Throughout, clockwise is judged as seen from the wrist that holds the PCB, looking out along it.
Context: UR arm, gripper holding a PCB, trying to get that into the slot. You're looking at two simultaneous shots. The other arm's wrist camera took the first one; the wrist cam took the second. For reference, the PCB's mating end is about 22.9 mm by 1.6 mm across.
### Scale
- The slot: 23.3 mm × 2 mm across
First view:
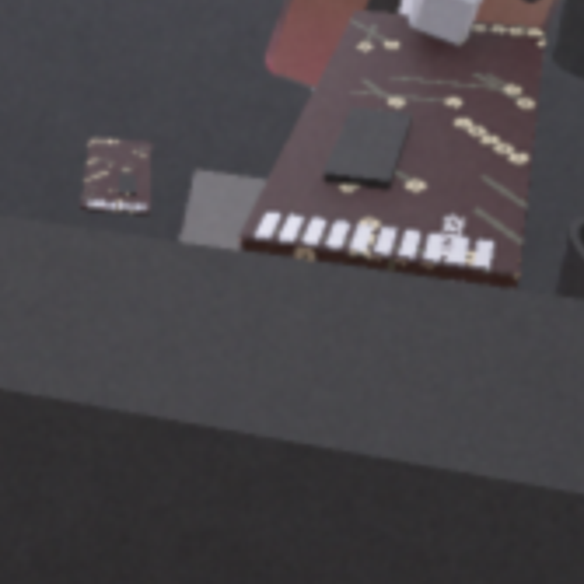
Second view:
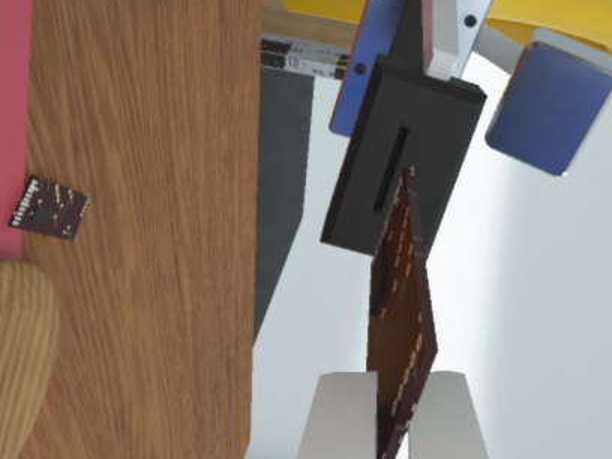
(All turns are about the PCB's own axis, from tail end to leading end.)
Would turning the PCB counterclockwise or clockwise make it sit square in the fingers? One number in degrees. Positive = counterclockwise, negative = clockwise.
18
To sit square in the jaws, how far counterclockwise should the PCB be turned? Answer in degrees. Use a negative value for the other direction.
18
